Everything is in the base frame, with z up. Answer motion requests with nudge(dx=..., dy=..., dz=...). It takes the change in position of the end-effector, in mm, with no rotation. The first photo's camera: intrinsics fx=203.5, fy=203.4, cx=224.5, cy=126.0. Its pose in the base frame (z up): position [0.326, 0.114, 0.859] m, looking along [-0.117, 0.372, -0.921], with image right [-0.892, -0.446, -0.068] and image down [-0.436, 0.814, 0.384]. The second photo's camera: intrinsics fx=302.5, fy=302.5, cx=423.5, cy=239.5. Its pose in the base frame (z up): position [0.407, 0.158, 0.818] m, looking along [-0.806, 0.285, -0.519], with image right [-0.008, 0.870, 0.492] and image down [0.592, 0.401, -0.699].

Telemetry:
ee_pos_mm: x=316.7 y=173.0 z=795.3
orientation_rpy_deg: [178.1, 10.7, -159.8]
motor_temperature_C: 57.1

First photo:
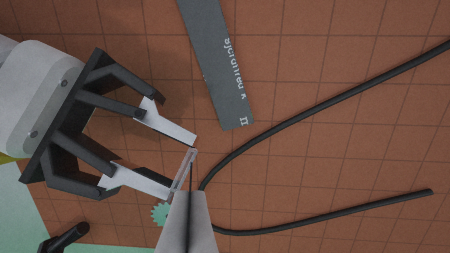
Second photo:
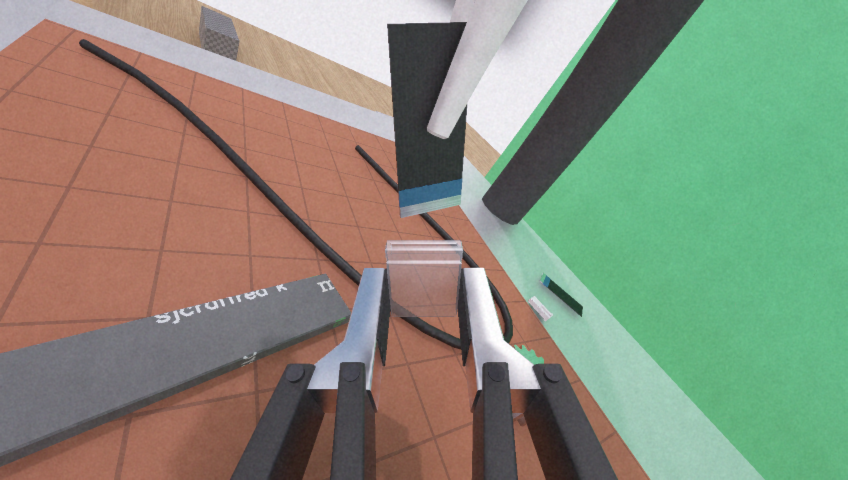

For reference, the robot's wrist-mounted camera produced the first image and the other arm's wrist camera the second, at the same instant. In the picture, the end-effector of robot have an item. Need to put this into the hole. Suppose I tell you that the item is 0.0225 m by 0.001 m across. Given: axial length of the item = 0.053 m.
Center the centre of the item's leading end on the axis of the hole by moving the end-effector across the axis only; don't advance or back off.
nudge(dx=5.6, dy=-2.1, dz=-1.2)

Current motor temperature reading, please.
57.1 C

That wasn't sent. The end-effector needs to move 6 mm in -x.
nudge(dx=-6.0, dy=0.0, dz=0.0)
